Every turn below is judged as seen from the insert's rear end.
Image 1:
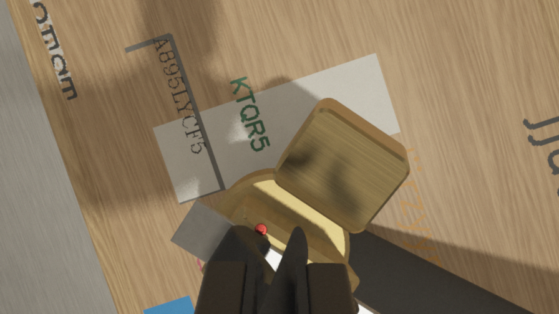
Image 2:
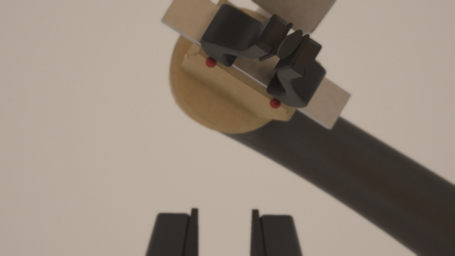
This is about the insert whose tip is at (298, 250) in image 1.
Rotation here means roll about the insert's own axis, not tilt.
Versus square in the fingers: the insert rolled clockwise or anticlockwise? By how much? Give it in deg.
4 degrees anticlockwise

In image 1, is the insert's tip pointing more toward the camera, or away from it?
away
